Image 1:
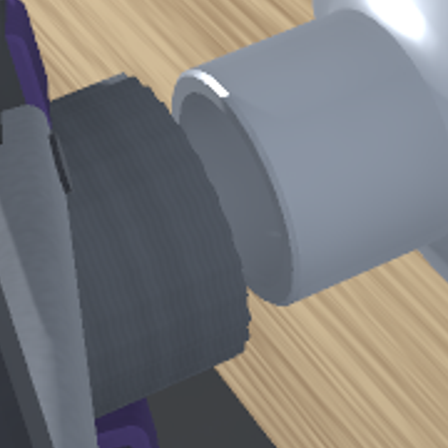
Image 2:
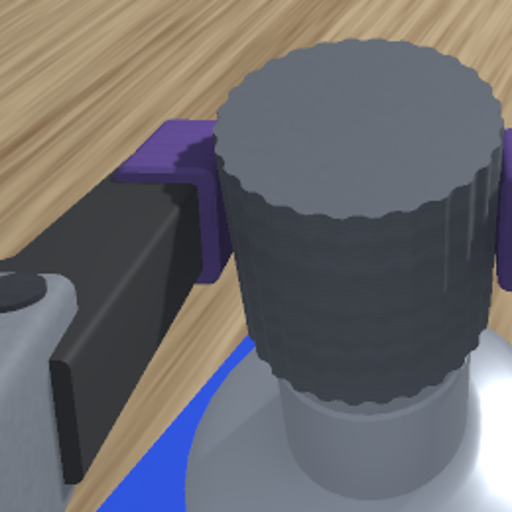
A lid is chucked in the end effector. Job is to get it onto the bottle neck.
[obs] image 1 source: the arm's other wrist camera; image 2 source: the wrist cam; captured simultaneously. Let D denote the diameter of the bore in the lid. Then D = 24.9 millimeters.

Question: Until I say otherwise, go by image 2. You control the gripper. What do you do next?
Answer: It's lined up and straight, so push it straight on.
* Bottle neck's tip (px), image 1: (229, 189)
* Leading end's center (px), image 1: (174, 214)
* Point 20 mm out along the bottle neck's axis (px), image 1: (41, 267)
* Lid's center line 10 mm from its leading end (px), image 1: (79, 253)
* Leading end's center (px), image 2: (370, 297)
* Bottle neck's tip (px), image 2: (373, 329)
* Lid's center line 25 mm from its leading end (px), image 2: (362, 136)
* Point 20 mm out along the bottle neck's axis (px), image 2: (367, 213)
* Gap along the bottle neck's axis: 6.1 mm
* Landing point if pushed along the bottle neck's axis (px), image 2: (371, 330)
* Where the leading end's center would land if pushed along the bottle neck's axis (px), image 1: (229, 191)
